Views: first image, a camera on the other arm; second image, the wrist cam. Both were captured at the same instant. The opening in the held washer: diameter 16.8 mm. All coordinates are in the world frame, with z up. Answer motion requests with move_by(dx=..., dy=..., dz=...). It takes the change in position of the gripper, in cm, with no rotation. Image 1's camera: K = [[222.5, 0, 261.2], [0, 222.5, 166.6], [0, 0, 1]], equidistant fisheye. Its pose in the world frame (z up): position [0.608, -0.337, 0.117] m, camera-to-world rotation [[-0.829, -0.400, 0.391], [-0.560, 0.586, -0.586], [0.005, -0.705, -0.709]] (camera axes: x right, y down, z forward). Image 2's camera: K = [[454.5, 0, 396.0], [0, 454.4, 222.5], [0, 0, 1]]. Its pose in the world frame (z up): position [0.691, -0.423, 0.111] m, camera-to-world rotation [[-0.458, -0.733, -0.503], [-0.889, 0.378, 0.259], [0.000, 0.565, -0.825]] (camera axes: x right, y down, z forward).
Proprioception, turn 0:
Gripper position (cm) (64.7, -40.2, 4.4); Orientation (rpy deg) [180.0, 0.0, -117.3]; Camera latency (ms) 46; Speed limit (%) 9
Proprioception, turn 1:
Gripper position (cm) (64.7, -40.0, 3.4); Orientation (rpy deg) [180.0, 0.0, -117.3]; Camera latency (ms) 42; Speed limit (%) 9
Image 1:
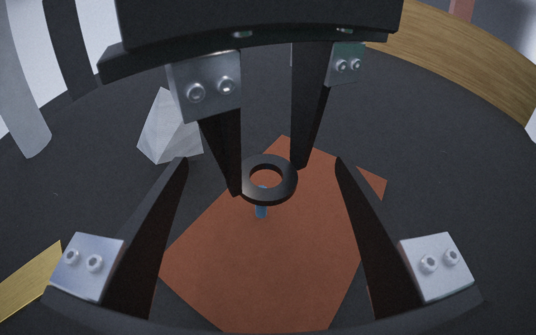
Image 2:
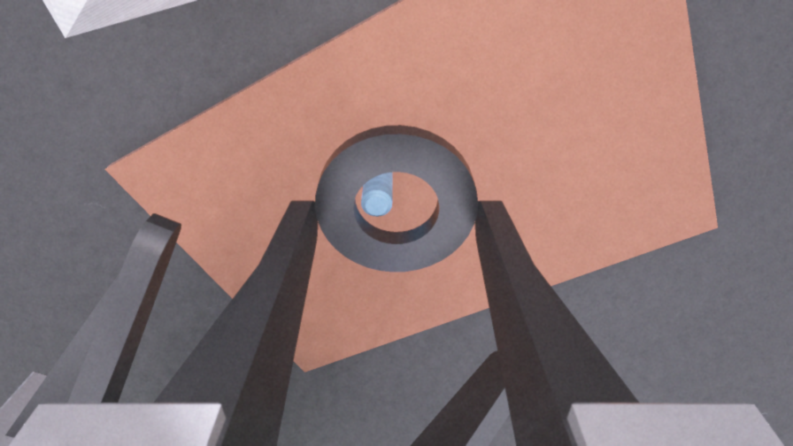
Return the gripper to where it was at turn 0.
move_by(dx=0.0, dy=-0.2, dz=1.0)

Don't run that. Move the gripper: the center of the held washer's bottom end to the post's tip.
move_by(dx=0.0, dy=0.5, dz=-0.1)

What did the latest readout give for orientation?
[180.0, 0.0, -117.3]
